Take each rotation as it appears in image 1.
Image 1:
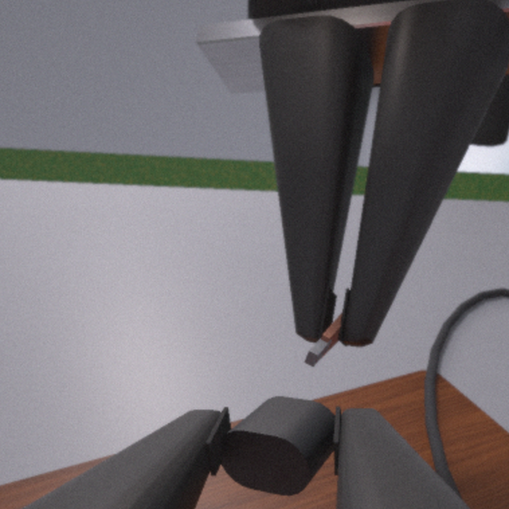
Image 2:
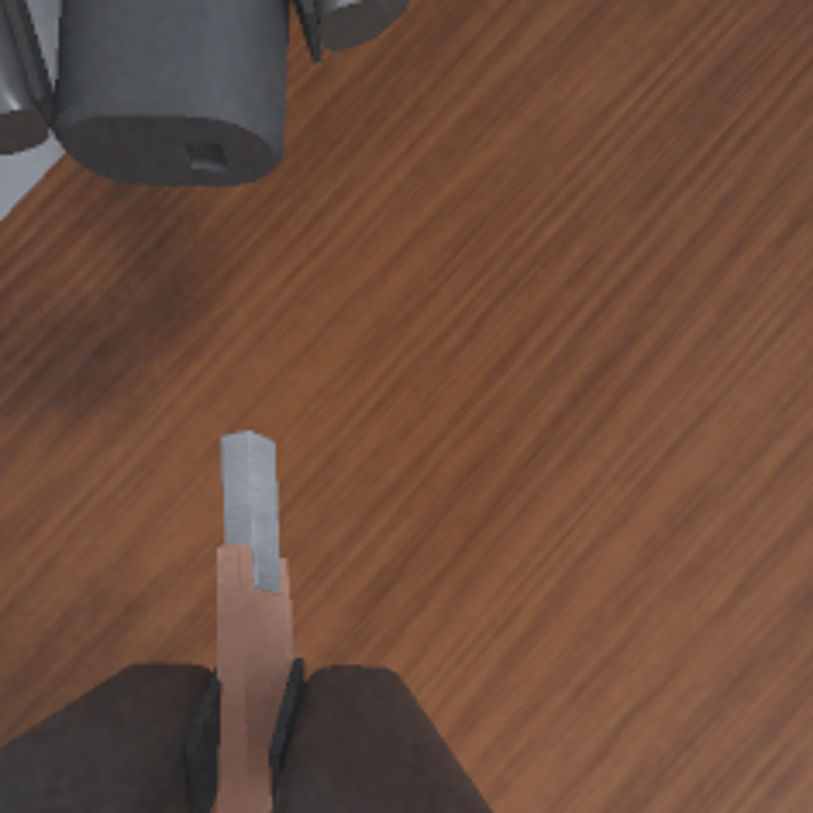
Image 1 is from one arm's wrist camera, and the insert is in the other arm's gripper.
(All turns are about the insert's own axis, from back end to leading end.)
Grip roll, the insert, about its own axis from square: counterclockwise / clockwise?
Clockwise
